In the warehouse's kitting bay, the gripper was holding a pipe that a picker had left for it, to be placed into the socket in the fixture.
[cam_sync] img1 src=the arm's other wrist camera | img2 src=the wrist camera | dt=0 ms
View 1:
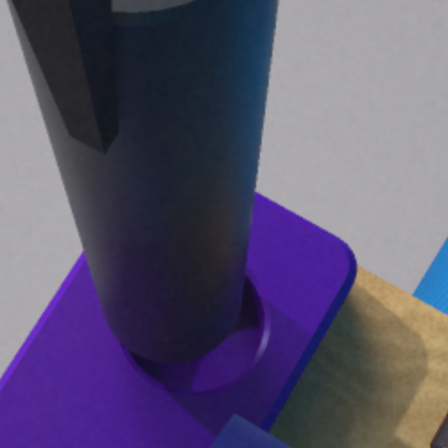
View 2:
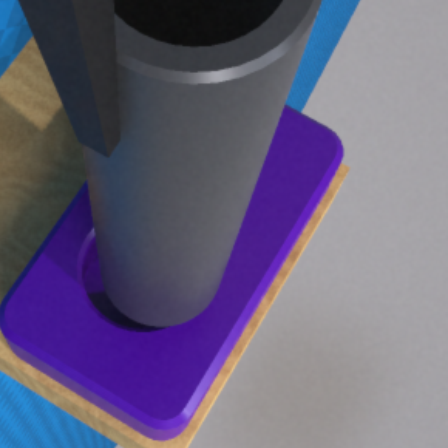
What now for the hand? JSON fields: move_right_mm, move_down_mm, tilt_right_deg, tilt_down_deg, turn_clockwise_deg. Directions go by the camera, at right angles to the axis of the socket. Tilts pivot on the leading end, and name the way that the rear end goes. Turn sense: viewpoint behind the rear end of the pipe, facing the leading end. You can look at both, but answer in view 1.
{"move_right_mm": 4.3, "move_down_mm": 3.0, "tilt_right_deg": 0, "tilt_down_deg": 3, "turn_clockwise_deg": 0}
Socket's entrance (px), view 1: (193, 319)
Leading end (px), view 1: (171, 294)
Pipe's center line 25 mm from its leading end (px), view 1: (167, 252)
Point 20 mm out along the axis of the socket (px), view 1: (192, 296)
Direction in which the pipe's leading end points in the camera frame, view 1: [0.03, 0.34, 0.94]
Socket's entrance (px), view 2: (142, 268)
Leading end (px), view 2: (161, 267)
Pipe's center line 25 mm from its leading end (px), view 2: (164, 236)
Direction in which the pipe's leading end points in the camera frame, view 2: [-0.03, 0.29, 0.96]
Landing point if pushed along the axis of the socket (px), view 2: (160, 280)
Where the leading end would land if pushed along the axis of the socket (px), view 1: (172, 305)
